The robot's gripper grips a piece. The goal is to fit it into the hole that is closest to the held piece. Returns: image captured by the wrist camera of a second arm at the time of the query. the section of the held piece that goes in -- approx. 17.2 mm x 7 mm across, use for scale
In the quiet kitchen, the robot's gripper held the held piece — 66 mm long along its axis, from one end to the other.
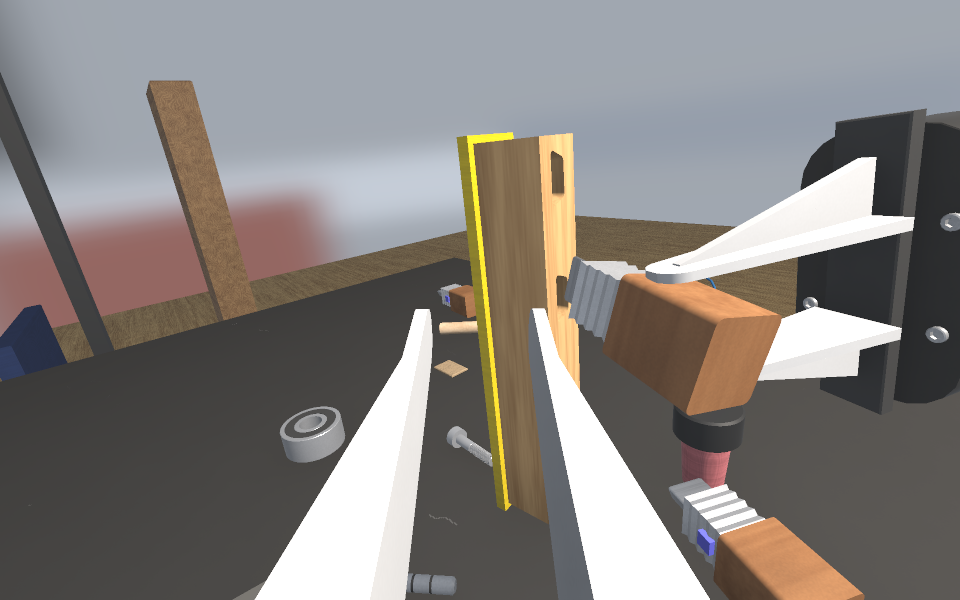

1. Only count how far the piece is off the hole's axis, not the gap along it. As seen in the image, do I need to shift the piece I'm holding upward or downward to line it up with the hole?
downward
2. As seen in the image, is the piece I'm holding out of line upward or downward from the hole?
upward
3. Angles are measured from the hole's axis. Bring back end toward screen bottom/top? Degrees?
Toward screen top, 15°
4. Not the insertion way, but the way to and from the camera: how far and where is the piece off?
1.7 mm too close to the camera
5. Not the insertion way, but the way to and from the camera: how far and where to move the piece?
1.7 mm farther from the camera
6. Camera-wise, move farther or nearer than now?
Farther
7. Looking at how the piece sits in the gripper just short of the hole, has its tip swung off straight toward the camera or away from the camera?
Its tip has swung 22° away from the camera.
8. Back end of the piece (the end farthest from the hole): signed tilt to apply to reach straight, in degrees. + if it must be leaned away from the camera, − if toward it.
22°
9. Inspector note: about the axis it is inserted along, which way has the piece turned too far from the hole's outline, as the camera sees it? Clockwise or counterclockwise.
clockwise
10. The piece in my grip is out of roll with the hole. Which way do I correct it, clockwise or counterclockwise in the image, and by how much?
Counterclockwise, by 10°.
